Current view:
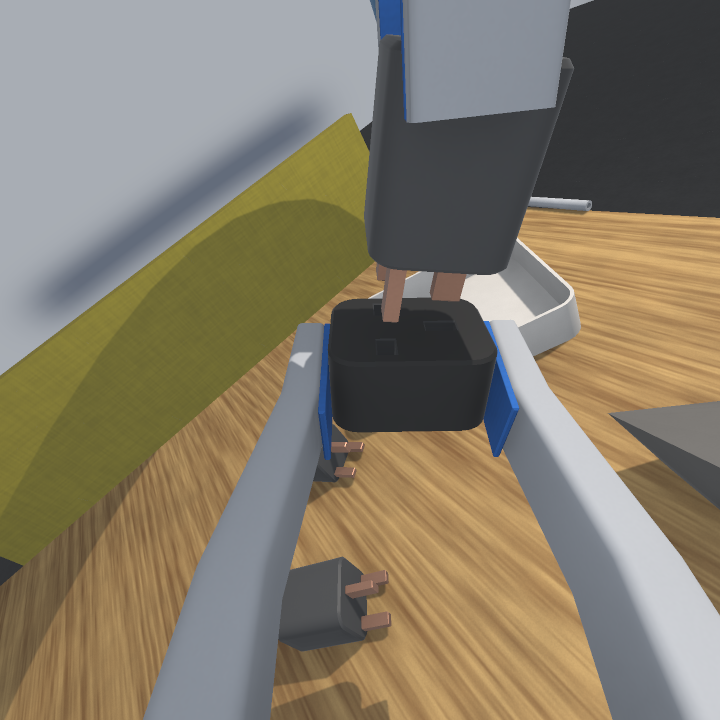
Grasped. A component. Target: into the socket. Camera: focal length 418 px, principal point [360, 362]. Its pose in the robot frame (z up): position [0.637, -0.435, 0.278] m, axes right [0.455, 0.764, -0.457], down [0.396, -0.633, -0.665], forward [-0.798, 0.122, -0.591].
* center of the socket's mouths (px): [415, 326]
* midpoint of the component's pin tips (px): [418, 296]
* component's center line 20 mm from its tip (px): [431, 229]
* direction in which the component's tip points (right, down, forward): [-0.08, 0.77, 0.64]
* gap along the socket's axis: 9.5 mm
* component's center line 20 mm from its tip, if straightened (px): [423, 227]
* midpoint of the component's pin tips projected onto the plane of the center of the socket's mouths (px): [416, 325]

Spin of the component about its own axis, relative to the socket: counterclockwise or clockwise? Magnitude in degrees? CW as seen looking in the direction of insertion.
1.7° counterclockwise

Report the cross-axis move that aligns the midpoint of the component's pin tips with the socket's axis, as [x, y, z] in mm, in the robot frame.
[0.1, -0.3, 0.1]

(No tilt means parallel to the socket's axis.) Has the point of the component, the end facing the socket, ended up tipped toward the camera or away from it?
Away from it

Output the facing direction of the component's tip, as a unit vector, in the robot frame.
[-0.24, -0.47, -0.85]

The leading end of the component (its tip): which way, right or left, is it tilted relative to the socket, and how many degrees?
Left, 6.2°

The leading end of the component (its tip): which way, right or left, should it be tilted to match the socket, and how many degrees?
Right, 6.2°
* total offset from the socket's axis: 0.3 mm
